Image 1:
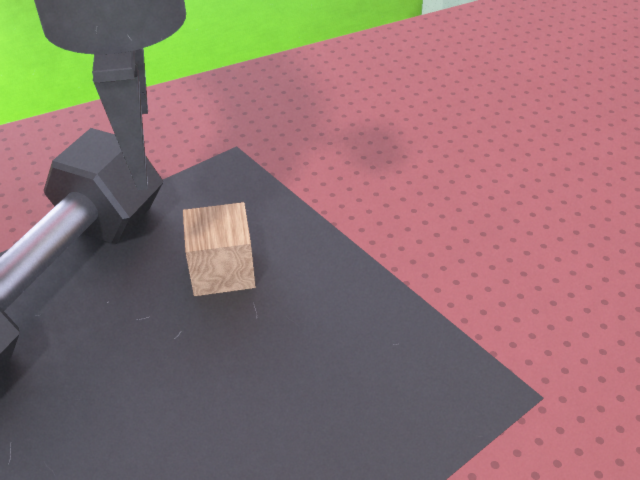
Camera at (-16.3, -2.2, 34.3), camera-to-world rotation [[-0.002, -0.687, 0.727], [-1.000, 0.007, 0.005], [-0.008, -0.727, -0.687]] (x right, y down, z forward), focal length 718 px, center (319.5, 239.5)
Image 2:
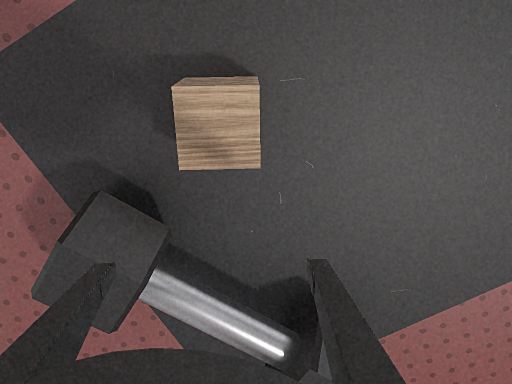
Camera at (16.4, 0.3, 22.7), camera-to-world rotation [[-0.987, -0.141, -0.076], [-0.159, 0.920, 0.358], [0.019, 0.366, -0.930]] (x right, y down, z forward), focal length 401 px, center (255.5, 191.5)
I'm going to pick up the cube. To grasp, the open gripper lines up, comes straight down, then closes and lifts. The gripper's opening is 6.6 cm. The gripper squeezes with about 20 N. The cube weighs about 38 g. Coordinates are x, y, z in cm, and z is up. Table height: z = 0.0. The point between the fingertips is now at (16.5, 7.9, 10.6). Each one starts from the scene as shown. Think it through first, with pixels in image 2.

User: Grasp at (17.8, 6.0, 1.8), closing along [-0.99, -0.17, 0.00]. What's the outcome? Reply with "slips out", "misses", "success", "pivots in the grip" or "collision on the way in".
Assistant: Open fingertips: (143, 145) and (267, 143)
Their height above the table: 1.8 cm
Way in: clear.
The fingers overlap it by 2.2 cm from their tips.
Width at the pads: 4.0 cm
Once gripped, the pads press on it about 5° from head-on.
Weight: about 38 g
Center of mass: (220, 120), 1.3 cm horizontally from the middle of where it's gripped
The pads can hold that.
Answer: success

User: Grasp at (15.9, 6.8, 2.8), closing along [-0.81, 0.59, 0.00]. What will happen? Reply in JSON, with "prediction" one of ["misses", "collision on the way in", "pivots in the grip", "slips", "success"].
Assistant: Open fingertips: (189, 124) and (280, 209)
Their height above the table: 2.8 cm
Way in: a finger hits the cube at (182, 132).
Answer: {"prediction": "collision on the way in"}
